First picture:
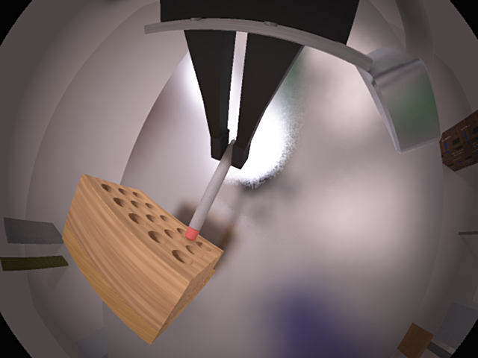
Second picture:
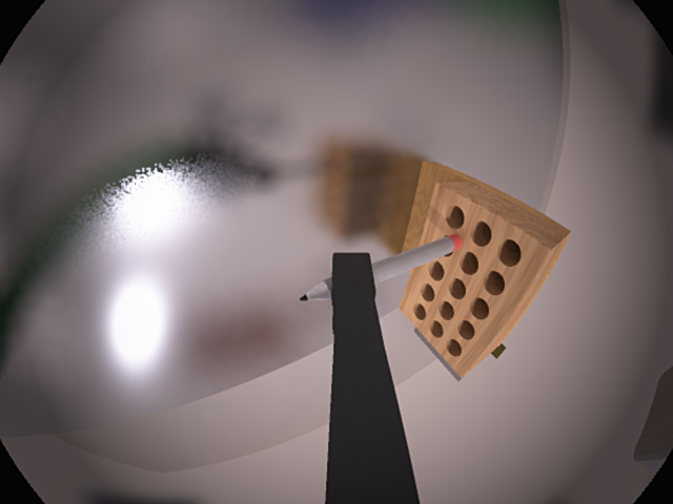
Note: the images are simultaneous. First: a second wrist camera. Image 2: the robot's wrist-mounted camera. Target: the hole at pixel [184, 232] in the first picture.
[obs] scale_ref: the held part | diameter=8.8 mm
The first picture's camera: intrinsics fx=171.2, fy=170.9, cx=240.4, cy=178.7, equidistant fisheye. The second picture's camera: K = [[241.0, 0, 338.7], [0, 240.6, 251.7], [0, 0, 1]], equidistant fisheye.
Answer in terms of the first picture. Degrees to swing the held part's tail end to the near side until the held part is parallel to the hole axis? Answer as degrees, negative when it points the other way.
1

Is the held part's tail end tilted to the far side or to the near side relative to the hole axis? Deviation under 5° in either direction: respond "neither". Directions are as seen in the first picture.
neither

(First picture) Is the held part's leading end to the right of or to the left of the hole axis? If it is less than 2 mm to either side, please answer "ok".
Right

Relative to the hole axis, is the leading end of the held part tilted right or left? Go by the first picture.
Right

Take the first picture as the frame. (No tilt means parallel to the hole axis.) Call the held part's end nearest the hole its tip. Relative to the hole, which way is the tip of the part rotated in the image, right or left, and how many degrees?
Right, 5 degrees

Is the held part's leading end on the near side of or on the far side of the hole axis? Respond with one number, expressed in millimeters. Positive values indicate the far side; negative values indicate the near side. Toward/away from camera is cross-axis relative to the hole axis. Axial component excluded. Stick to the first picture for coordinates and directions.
-10

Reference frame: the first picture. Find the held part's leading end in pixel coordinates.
(189, 238)

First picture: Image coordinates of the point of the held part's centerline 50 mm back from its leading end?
(218, 177)

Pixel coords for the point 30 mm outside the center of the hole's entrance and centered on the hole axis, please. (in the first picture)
(202, 200)

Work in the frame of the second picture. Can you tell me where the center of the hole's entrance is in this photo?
(445, 245)

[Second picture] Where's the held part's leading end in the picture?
(457, 240)

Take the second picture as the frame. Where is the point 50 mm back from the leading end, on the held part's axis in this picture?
(387, 268)

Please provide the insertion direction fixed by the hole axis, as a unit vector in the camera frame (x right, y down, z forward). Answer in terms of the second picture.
[0.89, -0.19, 0.42]

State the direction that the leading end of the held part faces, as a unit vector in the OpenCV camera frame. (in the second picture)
[0.89, -0.27, 0.37]

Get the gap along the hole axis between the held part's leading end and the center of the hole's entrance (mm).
2 mm

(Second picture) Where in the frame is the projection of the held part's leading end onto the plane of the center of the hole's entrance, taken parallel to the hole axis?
(459, 240)

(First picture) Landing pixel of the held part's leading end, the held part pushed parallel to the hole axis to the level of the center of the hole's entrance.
(188, 240)
